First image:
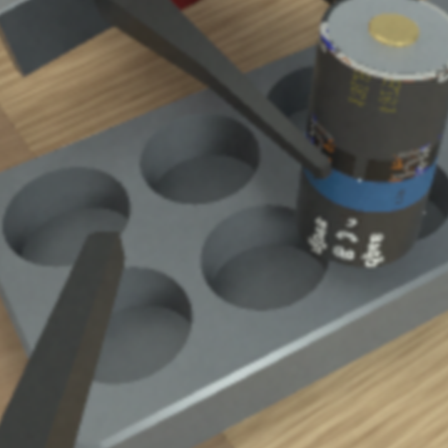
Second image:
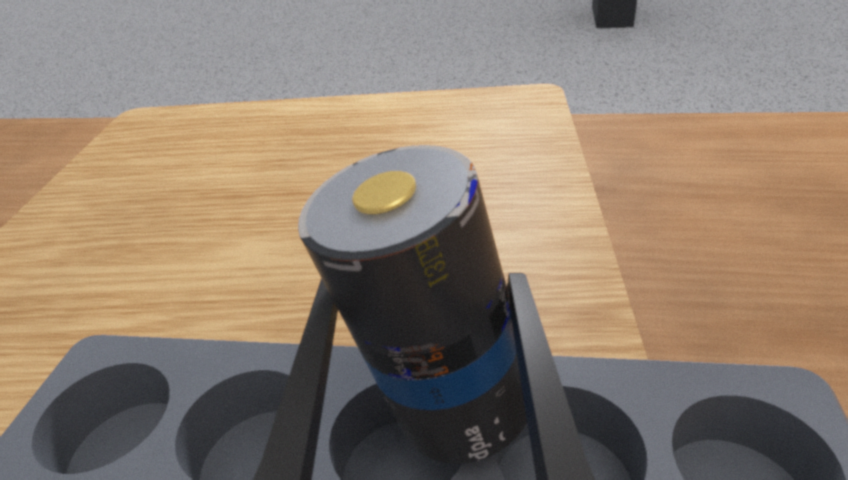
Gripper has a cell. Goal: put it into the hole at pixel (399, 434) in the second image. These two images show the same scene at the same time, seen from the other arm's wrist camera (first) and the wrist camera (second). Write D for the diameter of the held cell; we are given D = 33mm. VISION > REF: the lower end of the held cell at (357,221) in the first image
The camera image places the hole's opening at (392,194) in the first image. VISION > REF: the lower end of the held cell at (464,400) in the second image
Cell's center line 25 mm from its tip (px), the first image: (370,151)
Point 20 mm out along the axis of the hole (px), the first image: (394,147)
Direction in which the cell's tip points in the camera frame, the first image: [-0.15, 0.72, 0.68]
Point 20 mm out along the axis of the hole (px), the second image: (389,381)
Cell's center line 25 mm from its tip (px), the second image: (437,330)
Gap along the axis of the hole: 5.9 mm
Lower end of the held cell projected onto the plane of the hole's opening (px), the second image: (465,415)
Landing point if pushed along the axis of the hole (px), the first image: (357,234)
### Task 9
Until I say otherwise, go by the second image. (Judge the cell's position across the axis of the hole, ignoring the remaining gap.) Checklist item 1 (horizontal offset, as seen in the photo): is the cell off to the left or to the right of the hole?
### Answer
Right
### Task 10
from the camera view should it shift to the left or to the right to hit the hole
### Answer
to the left
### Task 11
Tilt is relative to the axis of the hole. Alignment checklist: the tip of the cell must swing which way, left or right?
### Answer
left
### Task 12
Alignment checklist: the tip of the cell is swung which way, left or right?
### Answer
right
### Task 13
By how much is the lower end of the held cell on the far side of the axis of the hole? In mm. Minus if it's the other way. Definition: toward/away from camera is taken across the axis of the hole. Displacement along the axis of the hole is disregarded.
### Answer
2.8
